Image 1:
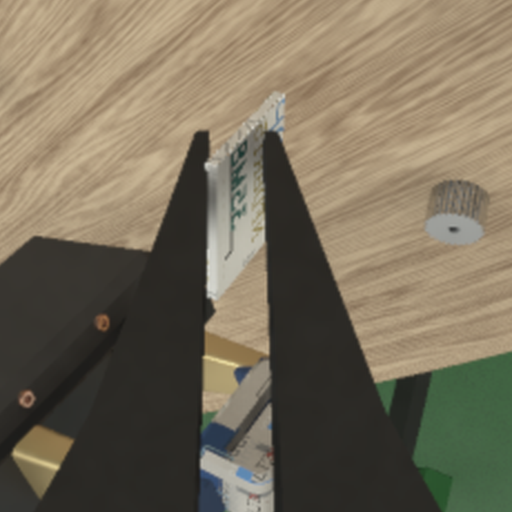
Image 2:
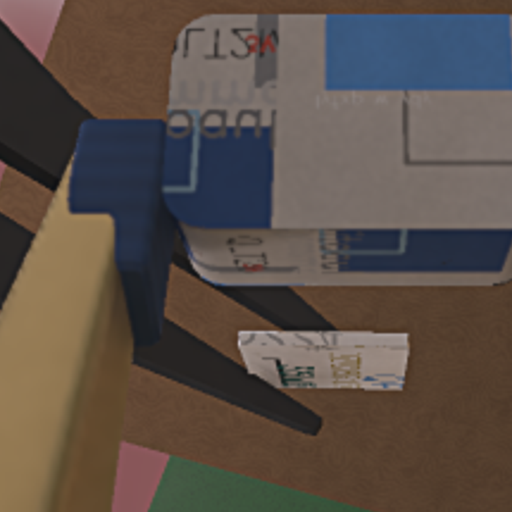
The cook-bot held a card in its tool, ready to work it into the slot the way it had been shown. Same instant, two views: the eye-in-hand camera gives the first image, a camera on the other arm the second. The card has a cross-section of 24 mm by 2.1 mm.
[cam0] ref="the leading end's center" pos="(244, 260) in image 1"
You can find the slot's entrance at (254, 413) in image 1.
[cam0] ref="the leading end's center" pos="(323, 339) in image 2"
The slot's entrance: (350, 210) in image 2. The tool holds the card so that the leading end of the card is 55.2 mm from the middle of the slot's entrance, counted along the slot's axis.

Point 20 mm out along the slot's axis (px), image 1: (257, 362)
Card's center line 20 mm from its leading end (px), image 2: (327, 367)
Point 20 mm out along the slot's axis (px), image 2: (351, 262)
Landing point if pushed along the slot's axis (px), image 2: (310, 223)
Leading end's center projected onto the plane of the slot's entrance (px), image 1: (240, 423)
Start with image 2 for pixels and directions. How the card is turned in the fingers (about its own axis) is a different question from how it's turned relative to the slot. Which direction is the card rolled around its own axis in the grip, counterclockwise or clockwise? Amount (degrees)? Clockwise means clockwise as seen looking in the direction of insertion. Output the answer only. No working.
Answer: 29.8° clockwise
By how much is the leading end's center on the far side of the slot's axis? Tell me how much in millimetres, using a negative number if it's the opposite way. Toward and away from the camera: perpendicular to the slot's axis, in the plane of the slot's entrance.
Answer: -1.1
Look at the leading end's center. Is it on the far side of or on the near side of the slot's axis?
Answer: Near side
